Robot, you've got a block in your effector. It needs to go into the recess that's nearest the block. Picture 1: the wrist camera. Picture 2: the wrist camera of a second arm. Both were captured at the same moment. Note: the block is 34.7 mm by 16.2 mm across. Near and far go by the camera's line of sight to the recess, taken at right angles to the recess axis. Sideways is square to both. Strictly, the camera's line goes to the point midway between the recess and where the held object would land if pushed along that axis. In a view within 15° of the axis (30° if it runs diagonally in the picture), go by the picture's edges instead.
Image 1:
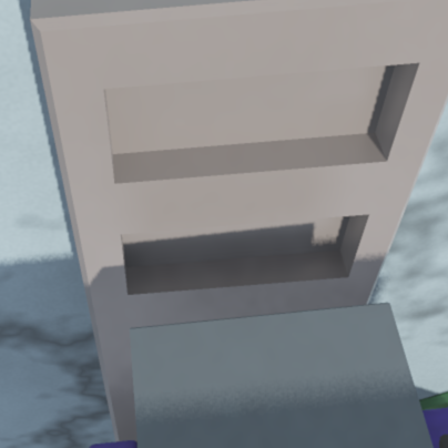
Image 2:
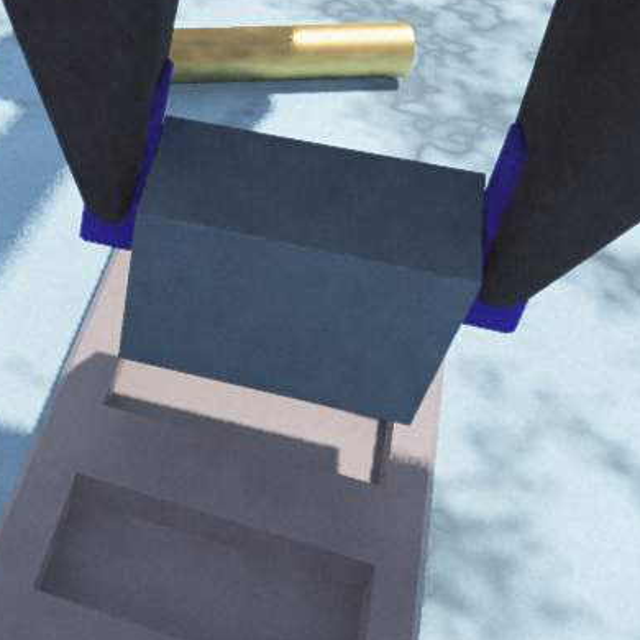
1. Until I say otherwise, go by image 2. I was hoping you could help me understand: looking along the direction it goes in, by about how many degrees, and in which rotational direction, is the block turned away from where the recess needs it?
3° counterclockwise
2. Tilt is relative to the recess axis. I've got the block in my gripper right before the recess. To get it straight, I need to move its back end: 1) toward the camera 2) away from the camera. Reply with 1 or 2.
2
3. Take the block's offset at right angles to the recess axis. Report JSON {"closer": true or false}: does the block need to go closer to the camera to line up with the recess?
{"closer": false}
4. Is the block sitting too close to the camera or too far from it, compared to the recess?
Too close
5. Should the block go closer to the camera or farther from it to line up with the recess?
Farther
